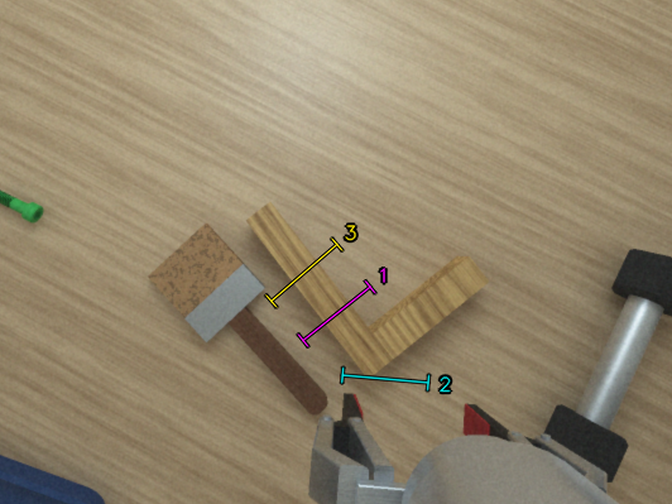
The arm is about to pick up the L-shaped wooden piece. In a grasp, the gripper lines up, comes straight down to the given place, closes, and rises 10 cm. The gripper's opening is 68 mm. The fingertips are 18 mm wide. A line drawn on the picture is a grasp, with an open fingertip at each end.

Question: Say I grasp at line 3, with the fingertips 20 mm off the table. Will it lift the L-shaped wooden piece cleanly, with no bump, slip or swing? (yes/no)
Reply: yes
